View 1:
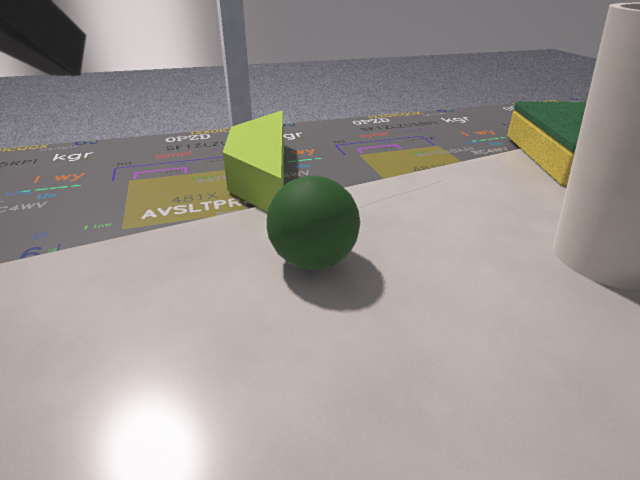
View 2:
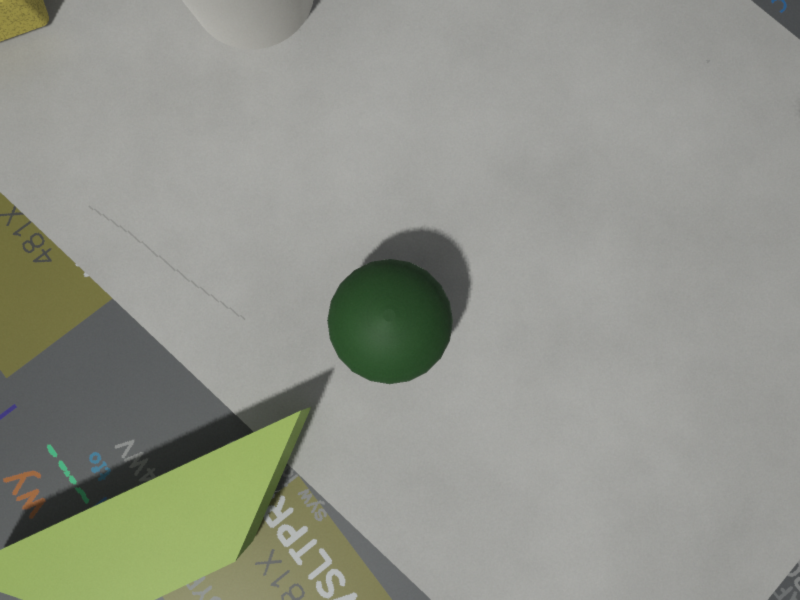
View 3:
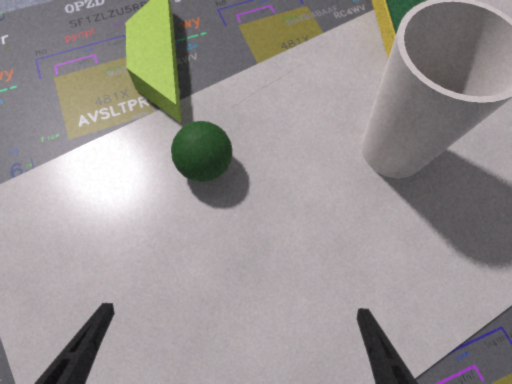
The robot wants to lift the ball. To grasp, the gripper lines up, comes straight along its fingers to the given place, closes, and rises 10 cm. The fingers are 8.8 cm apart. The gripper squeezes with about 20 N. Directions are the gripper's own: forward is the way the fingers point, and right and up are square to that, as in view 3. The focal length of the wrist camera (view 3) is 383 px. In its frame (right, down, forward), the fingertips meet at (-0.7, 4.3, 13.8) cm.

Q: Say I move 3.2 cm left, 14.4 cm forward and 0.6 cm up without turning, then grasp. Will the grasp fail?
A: No.

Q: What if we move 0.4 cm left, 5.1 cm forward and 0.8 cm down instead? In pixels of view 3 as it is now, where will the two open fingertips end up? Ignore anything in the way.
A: (143, 245) and (323, 249)

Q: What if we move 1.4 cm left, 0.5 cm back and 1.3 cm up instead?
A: (62, 289) and (325, 295)

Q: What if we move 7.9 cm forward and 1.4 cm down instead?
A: (164, 226) and (321, 229)

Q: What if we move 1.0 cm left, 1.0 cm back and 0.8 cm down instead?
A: (78, 346) and (332, 352)
